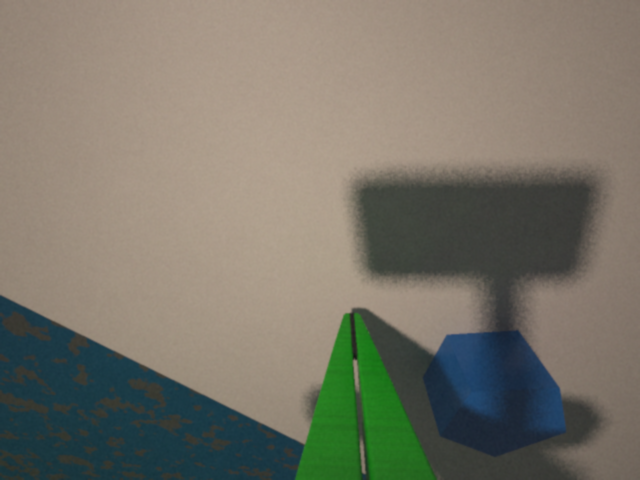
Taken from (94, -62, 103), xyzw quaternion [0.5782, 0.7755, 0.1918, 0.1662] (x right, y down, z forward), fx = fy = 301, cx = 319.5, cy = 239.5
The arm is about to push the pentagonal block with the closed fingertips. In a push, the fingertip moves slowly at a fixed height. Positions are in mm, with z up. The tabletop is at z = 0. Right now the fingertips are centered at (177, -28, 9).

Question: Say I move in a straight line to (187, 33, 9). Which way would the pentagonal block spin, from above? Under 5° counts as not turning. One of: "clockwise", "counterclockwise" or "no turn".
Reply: clockwise

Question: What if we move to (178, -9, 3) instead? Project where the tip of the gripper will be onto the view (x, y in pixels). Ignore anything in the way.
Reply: (389, 318)

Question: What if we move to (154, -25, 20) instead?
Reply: (382, 292)
